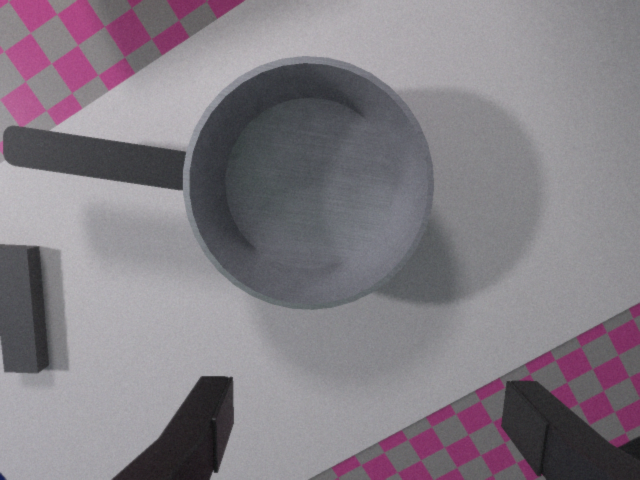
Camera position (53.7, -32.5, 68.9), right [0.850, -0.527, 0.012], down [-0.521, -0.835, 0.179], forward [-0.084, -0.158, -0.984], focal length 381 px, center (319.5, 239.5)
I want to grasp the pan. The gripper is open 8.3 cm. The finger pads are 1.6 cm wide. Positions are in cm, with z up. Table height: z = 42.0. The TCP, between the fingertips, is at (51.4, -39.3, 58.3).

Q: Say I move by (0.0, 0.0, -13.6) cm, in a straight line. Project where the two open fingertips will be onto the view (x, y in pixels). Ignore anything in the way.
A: (277, 277) and (403, 279)

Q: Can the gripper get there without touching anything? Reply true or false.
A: false

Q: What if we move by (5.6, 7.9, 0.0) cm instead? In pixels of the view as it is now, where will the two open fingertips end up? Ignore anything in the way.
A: (241, 63) and (557, 71)

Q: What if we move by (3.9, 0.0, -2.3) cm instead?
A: (339, 308) and (570, 312)

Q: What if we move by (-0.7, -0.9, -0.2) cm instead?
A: (231, 428) and (492, 431)

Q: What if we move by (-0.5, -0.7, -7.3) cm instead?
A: (263, 329) and (429, 332)

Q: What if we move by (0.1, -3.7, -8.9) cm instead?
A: (307, 355) and (457, 357)

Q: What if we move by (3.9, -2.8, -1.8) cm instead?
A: (382, 378) and (613, 381)

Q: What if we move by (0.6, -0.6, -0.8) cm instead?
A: (265, 390) and (516, 394)

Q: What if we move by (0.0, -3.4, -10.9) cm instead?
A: (304, 336) and (441, 339)
